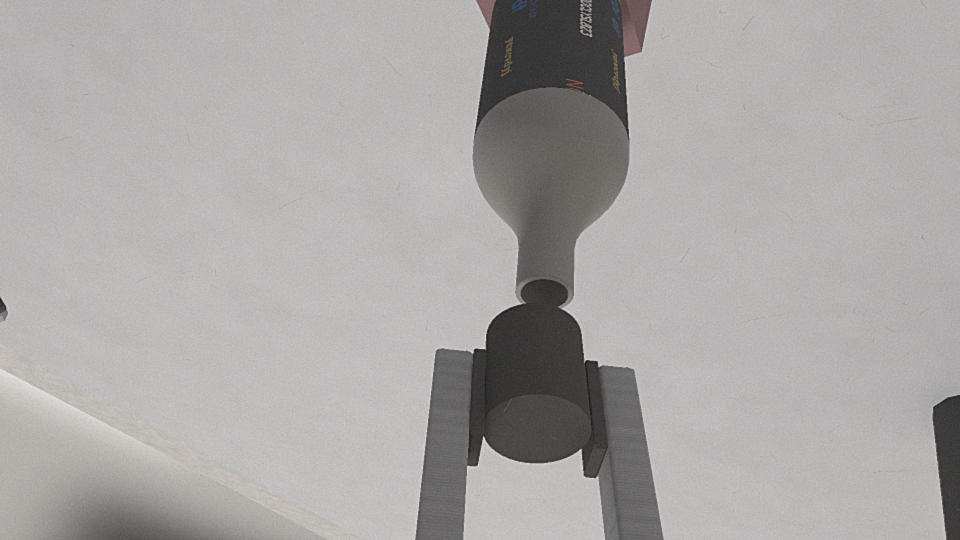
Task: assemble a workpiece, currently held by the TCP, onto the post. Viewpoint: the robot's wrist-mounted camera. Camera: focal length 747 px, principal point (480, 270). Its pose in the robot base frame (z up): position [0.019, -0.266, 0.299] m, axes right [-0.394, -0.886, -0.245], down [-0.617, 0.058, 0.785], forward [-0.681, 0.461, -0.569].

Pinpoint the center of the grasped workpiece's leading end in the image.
(533, 337)
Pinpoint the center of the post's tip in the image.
(544, 294)
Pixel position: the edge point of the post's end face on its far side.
(543, 312)
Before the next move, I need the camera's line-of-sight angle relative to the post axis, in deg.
52°
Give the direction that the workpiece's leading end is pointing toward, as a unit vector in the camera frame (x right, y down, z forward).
[0.03, -0.63, 0.77]
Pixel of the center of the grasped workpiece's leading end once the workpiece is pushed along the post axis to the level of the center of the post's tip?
(536, 284)
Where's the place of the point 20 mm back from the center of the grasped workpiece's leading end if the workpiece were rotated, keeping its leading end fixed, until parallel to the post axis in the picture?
(528, 429)
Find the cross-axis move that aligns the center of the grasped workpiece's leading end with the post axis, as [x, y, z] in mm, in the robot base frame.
[-3.5, -0.5, -0.1]
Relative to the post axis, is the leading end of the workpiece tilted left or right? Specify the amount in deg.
left, 4°
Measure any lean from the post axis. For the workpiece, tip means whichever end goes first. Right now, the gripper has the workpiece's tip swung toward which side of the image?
Left
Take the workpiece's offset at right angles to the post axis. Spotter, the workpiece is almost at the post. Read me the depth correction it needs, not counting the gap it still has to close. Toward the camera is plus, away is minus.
-3.1 mm
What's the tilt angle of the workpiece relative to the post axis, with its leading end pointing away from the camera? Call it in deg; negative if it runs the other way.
10
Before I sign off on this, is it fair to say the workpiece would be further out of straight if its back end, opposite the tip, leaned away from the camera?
No
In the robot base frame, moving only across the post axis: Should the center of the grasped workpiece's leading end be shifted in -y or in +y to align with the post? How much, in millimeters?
-y, 0.5 mm
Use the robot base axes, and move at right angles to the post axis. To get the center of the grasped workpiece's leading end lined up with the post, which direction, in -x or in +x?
-x
